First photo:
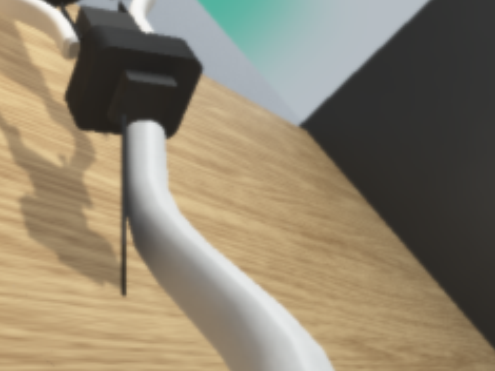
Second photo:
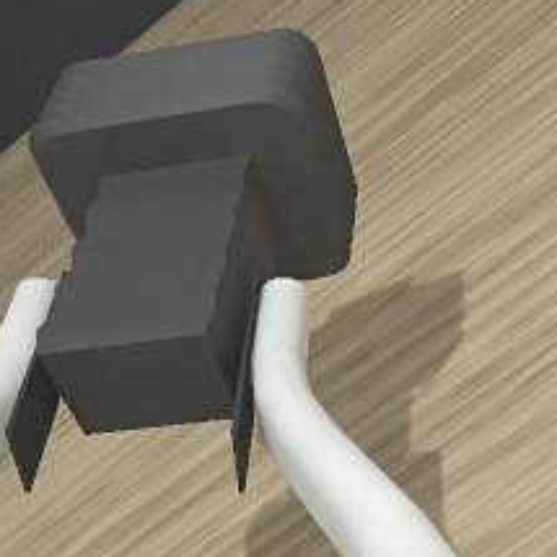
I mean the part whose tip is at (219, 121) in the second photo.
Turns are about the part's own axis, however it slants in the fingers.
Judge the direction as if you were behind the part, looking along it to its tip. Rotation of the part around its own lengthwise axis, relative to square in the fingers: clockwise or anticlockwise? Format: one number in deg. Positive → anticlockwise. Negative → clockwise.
12
